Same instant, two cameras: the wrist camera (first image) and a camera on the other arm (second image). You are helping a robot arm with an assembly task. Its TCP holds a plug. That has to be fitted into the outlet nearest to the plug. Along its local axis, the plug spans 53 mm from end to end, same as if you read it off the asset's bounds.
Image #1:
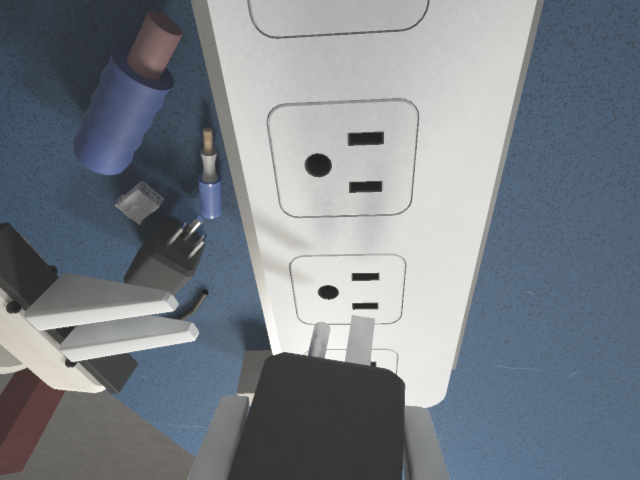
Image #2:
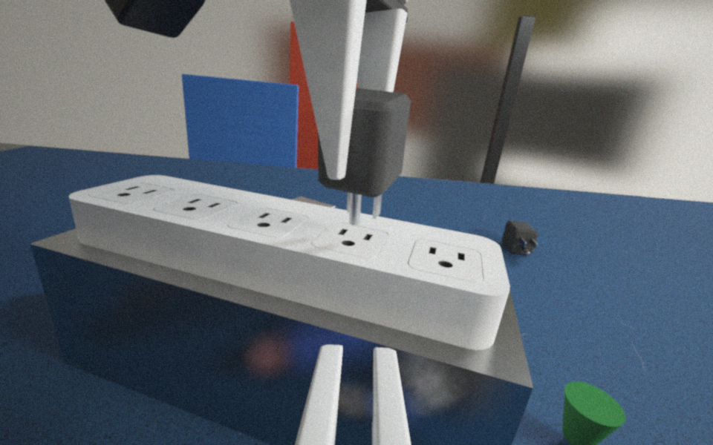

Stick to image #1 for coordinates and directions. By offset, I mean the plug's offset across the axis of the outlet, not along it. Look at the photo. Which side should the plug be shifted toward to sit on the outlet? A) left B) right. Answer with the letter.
B
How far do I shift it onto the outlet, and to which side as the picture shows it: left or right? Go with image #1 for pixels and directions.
1.4 mm to the right
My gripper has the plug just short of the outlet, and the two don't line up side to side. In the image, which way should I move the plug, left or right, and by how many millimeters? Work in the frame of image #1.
Right, 1.4 mm
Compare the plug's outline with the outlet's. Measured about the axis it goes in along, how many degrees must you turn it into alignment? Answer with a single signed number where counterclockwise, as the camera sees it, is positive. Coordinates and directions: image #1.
+5 degrees
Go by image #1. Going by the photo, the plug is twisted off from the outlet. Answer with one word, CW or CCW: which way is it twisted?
CW
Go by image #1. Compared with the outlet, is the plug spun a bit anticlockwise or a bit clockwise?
clockwise
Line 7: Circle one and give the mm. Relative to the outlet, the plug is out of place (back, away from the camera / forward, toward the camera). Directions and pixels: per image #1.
Back, away from the camera, 2.9 mm
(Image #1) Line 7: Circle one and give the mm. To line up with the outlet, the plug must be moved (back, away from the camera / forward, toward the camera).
Forward, toward the camera, 2.9 mm
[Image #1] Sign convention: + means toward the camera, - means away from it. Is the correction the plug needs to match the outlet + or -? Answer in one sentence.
The correction is +.
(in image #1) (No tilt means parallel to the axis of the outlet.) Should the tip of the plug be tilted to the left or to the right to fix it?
The tip should be tilted to the left.
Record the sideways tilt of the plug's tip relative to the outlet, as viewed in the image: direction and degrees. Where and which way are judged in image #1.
Right, 8°
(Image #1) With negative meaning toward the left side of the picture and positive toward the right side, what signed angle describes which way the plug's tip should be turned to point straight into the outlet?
-8°
